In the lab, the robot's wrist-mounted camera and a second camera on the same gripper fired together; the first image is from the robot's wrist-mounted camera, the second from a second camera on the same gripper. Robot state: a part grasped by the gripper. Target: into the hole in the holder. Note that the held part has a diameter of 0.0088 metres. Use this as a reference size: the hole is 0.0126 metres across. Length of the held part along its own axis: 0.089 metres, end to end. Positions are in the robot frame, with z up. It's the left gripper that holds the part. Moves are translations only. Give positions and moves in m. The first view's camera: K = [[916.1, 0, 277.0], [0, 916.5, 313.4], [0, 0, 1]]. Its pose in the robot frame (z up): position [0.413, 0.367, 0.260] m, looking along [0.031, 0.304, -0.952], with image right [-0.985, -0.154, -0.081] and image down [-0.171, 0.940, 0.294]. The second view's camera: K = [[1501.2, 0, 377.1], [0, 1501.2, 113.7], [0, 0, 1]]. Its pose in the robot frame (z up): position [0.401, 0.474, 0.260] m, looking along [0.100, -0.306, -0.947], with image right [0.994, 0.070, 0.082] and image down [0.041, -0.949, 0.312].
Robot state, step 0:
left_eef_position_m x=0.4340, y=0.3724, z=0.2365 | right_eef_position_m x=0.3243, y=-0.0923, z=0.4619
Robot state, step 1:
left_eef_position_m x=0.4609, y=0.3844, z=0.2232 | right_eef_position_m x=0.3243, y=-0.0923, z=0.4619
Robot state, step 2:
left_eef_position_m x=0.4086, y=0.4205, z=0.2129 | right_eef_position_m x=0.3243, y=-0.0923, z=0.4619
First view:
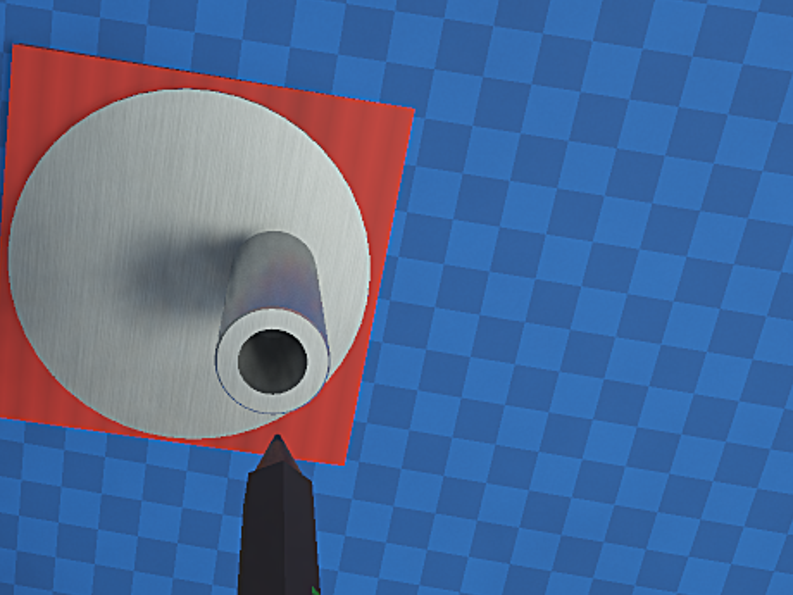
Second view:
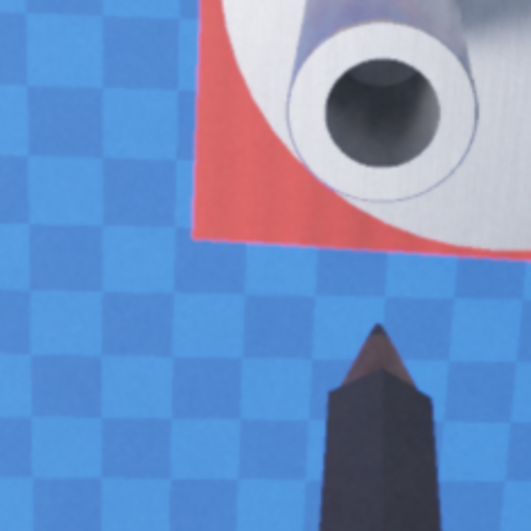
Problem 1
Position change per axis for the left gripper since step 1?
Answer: x=-0.0523, y=0.0361, z=-0.0103
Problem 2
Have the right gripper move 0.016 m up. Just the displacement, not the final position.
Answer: x=0.0000, y=0.0000, z=0.0160
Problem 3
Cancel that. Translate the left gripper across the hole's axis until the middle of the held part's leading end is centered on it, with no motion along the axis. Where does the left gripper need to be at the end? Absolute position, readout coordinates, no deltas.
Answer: x=0.4087, y=0.4257, z=0.2129
